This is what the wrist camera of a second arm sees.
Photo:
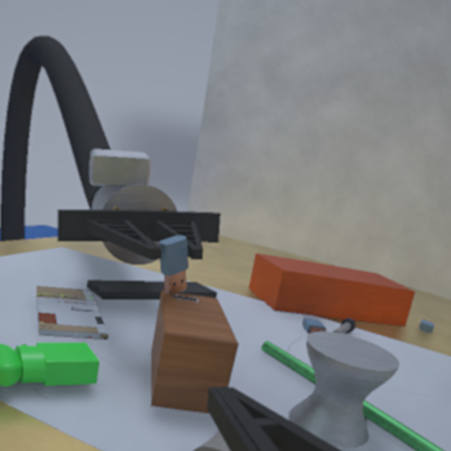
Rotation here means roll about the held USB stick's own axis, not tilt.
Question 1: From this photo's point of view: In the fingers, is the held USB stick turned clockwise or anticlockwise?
anticlockwise

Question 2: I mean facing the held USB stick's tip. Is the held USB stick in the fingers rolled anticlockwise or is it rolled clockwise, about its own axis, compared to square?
clockwise

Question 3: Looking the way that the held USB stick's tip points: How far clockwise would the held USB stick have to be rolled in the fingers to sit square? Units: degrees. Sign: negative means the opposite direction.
+27

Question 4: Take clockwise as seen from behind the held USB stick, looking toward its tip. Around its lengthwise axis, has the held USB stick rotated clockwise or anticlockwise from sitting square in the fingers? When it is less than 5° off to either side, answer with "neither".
anticlockwise
